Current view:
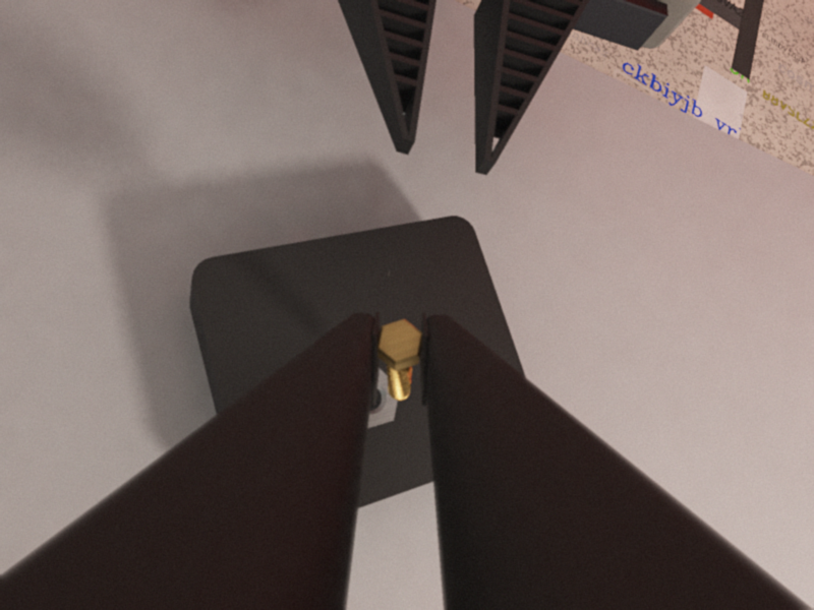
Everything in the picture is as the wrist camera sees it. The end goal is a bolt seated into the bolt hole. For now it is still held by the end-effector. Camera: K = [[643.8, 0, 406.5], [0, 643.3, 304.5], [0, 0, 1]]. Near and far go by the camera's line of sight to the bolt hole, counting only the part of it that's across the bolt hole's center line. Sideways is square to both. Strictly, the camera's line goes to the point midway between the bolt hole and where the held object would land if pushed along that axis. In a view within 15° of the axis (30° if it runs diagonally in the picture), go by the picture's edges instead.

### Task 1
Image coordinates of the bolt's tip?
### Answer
(399, 389)
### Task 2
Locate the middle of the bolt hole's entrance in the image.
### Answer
(370, 397)
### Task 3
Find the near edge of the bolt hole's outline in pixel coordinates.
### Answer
(358, 403)
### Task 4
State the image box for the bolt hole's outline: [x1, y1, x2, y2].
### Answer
[357, 383, 382, 410]
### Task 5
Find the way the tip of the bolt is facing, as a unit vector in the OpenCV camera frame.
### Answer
[-0.02, 0.43, 0.90]
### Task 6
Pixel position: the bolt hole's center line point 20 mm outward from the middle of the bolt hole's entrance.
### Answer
(392, 384)
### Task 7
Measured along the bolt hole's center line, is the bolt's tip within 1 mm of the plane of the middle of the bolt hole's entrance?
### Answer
No
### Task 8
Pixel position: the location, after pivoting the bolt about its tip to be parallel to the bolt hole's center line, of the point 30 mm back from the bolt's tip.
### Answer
(443, 366)
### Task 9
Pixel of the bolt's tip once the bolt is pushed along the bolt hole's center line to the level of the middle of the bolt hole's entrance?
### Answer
(382, 398)
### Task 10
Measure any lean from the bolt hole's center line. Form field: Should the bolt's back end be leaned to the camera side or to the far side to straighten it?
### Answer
The back end should be leaned 12° to the far side.
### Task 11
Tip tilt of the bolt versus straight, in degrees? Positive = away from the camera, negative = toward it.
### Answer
+12°
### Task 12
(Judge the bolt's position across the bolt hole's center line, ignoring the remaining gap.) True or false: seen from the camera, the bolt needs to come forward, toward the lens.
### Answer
True
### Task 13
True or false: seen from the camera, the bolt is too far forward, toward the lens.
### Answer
False
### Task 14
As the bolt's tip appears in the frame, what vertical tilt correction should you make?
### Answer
Tip tilted up
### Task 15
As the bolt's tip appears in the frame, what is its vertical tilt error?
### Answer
Tip tilted down
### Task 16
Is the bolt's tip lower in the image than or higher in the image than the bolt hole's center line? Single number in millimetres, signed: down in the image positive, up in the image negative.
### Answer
2
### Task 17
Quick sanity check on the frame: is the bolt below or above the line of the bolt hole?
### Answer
Below
